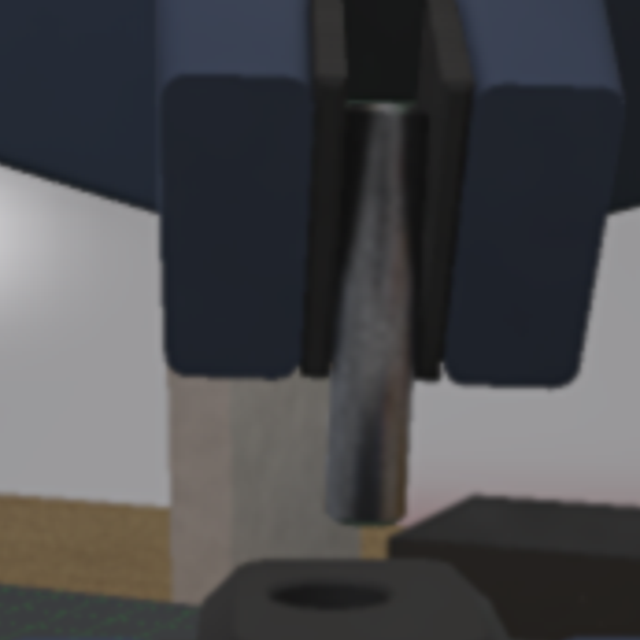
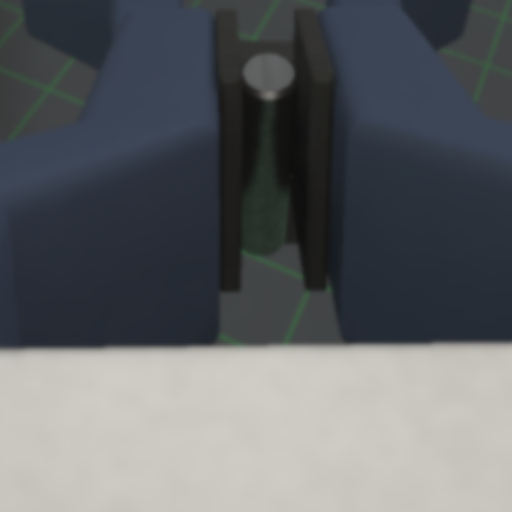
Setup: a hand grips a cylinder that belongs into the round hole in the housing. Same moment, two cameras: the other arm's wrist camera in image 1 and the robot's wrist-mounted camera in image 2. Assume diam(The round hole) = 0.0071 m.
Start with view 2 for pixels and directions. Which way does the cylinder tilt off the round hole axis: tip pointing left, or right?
Right
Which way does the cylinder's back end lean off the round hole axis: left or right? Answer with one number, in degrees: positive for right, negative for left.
-2
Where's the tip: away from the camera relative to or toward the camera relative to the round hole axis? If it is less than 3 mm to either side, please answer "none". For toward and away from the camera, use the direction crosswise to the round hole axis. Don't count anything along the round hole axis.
Toward
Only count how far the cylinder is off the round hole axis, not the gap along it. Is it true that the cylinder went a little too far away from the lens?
No
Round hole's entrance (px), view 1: (329, 592)
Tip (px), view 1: (364, 519)
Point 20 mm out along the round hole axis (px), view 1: (333, 247)
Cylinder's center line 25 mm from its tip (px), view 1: (383, 154)
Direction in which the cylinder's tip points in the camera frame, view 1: [-0.03, 0.96, 0.27]
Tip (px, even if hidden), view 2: (260, 236)
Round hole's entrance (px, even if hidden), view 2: (277, 103)
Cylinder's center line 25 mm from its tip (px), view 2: (267, 94)
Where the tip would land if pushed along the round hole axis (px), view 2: (259, 237)
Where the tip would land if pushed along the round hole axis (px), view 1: (364, 522)
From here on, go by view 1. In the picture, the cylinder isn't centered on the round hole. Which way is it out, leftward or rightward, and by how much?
Rightward, 2.2 mm
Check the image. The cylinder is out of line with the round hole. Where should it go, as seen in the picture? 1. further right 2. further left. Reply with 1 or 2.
2
